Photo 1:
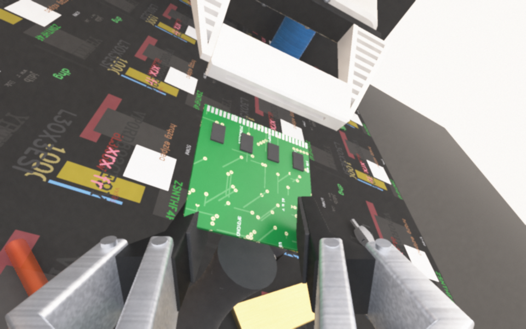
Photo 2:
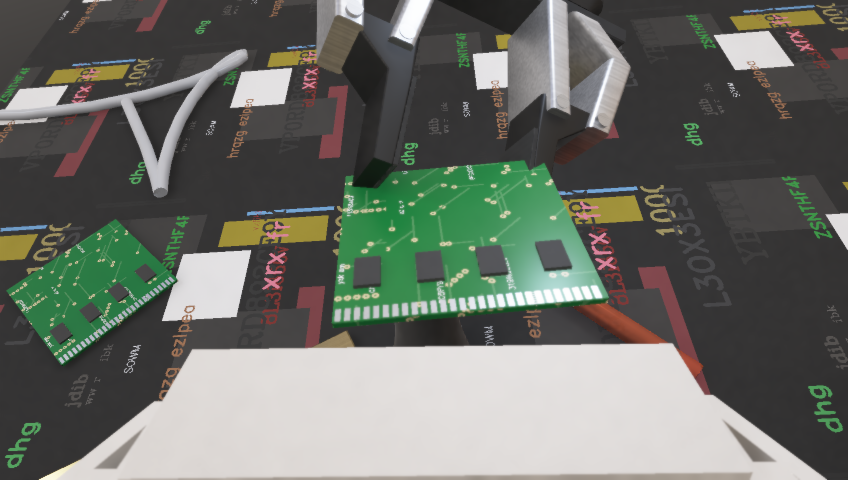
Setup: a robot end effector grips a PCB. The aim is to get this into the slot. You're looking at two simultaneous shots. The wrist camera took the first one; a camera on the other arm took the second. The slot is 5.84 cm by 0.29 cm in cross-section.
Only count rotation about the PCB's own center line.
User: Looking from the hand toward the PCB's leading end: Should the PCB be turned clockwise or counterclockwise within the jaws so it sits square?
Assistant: counterclockwise
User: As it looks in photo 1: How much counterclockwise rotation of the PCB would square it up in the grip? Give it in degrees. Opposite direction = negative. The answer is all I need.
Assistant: +29
